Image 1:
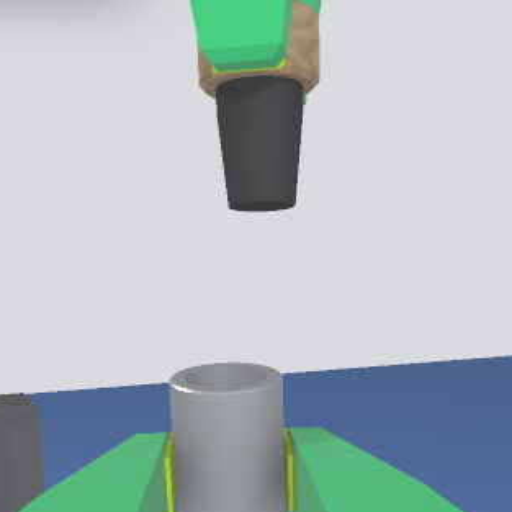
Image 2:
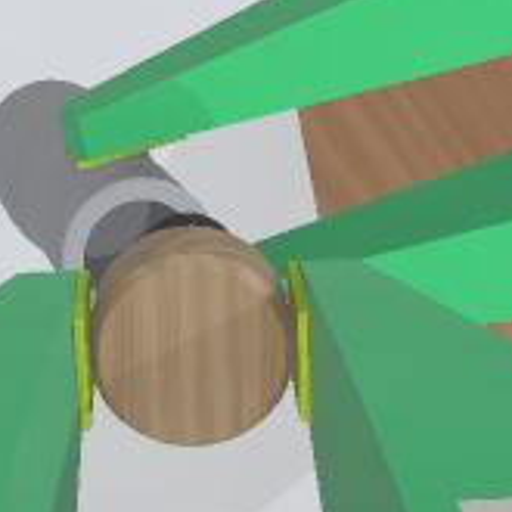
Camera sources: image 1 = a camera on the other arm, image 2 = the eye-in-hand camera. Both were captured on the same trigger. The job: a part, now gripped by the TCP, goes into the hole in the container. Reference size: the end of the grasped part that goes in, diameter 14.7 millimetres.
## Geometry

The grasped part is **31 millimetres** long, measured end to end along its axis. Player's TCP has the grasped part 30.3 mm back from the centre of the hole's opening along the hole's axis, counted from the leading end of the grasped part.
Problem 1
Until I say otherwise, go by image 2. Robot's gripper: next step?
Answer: Swing the part's rear end 13 degrees right and 3 degrees up in the image, pivoting on its tip. Shift the part 1 mm right and 7 mm down in the image. Then push it straight in.
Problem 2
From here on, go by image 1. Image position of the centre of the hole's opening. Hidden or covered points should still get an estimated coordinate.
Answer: (225, 376)
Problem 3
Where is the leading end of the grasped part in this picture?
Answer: (262, 206)
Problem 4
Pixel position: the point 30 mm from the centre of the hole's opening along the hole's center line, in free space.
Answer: (219, 209)
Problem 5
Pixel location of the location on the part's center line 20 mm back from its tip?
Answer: (259, 84)
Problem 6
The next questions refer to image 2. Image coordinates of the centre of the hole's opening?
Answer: (140, 256)
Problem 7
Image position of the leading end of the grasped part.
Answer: (188, 260)
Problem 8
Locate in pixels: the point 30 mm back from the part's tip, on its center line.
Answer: (192, 353)
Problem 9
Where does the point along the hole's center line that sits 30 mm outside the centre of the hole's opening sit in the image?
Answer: (195, 321)
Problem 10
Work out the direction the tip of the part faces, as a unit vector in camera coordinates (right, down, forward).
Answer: [-0.03, -0.37, 0.93]
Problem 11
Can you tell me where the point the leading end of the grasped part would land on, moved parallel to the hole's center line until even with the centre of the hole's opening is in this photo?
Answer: (133, 202)
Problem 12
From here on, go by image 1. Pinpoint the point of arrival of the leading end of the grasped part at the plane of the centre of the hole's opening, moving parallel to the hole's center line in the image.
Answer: (265, 376)
